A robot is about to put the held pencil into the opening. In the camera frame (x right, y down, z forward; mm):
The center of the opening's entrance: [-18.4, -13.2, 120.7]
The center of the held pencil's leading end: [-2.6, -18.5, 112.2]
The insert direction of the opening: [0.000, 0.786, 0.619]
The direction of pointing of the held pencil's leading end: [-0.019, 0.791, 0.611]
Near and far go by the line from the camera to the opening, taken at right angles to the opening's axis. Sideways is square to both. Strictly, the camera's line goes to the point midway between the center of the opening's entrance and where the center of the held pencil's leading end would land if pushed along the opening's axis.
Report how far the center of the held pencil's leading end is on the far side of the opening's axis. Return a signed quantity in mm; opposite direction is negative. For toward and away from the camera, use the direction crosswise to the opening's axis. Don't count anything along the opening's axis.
-5.0
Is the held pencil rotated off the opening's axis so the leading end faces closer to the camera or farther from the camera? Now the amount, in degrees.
0 deg
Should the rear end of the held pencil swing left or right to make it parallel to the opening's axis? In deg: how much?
1 deg left
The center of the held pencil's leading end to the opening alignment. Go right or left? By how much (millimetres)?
15.4 mm left
